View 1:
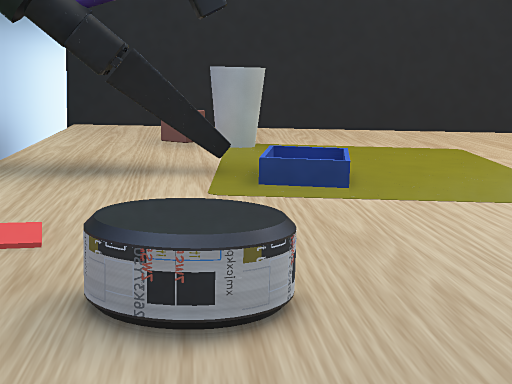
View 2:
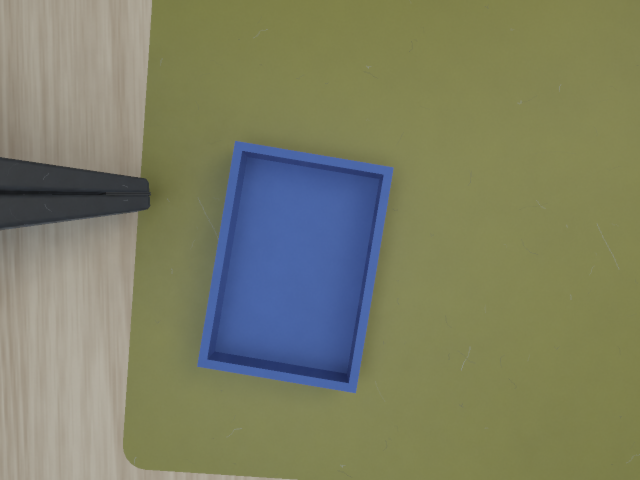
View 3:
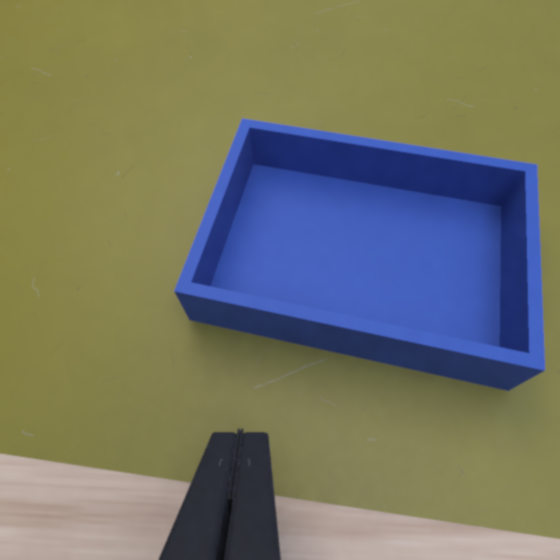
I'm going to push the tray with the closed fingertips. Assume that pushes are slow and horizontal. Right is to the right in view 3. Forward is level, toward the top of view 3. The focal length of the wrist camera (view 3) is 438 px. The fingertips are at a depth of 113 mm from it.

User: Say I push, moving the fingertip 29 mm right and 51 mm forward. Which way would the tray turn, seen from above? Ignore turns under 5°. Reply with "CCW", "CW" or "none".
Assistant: none
